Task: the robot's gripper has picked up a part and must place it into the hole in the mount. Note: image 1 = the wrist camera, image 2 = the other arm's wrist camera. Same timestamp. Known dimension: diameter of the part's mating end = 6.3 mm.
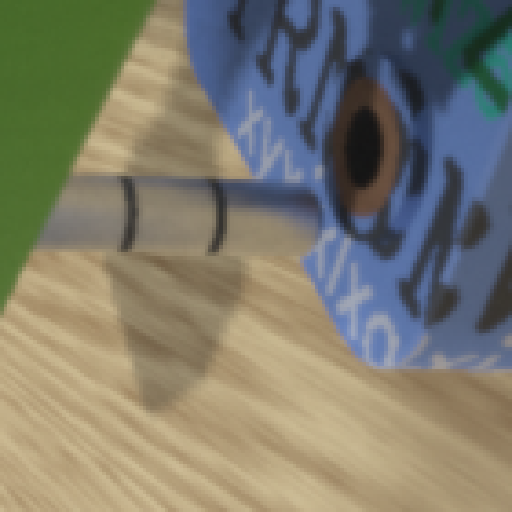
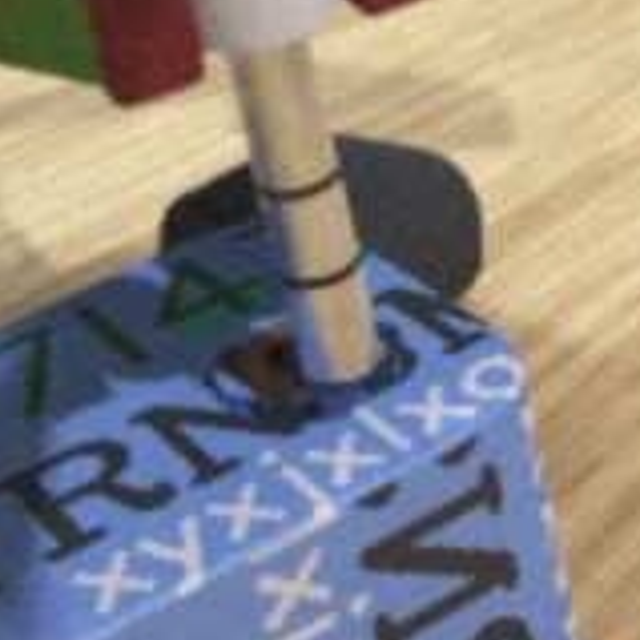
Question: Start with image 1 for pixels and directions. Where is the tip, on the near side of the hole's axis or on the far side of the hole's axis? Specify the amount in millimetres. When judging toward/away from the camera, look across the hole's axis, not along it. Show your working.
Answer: Image 1: tip at (312, 220), hole at (364, 147)
Image 2: tip at (343, 369), hole at (306, 350)
Let g be the gap along the axis, d the offset away from image 1's camera, and s the offset downward in image 1
s ≈ 6.3 mm
In image 1 it looks 4.1 mm out along the axis: 0.89 g + 0.46 d - 0.01 s = 4.1
In image 2 it looks -2.1 mm out along the axis: 0.87 g - 0.42 d - 0.28 s = -2.1
Solving: g = 2.1 mm, d = 5.1 mm
Final answer: Far side, 5.1 mm
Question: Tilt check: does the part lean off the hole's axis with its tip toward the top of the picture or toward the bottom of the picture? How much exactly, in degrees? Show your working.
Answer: Tip at (312, 220)
20 mm back along its center line: (83, 212)
If it were straight, that would be at (83, 212)
The difference has a component of 0.0 px toward the top of the picture
At about 12.44 px/mm, that's 0.0 / 12.44 = 0.0 mm
Its back end leans asin(0.0 / 20) = 0° that way
Final answer: 0°
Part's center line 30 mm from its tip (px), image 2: (259, 19)
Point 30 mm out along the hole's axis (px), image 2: (225, 17)
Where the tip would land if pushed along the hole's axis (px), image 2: (349, 392)
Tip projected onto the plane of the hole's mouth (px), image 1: (334, 221)
